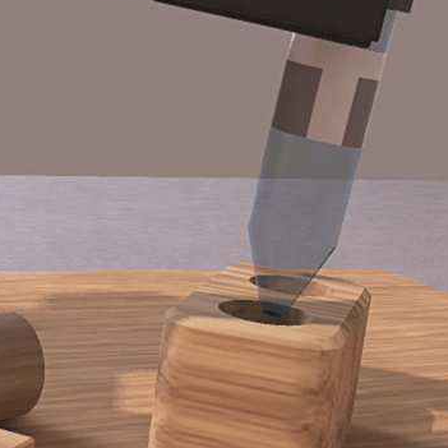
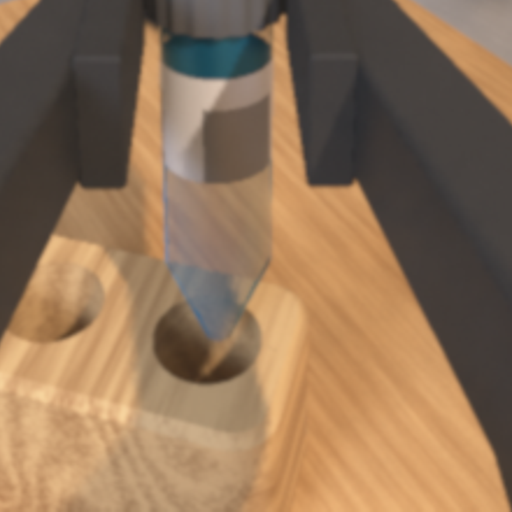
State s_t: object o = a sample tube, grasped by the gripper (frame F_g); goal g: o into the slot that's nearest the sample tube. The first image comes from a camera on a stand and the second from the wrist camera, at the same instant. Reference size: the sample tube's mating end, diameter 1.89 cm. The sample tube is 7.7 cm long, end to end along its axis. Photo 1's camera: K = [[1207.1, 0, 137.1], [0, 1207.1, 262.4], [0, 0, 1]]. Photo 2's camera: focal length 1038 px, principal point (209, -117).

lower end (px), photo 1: (272, 313)
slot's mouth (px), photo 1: (265, 312)
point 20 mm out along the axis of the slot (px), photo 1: (278, 219)
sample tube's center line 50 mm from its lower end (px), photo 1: (331, 77)
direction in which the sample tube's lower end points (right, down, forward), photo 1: [-0.21, 0.95, 0.22]
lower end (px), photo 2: (218, 331)
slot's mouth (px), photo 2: (207, 338)
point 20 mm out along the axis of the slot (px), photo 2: (204, 253)
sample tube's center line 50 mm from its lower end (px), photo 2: (216, 89)
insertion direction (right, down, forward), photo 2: [0.03, 0.91, 0.41]
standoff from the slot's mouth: 0.4 mm
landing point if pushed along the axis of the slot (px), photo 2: (218, 333)
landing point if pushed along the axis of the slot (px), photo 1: (271, 315)

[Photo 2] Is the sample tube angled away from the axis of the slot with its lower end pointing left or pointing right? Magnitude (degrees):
left, 1°

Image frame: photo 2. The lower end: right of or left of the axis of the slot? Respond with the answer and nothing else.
right

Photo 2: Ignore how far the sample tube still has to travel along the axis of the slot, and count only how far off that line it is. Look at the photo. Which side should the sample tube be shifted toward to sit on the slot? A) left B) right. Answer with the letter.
A

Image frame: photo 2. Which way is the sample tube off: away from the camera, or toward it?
away

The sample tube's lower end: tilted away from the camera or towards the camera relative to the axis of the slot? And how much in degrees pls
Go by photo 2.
towards, 6°

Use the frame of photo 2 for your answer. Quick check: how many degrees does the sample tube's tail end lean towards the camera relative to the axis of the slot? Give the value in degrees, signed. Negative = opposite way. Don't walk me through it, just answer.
-6
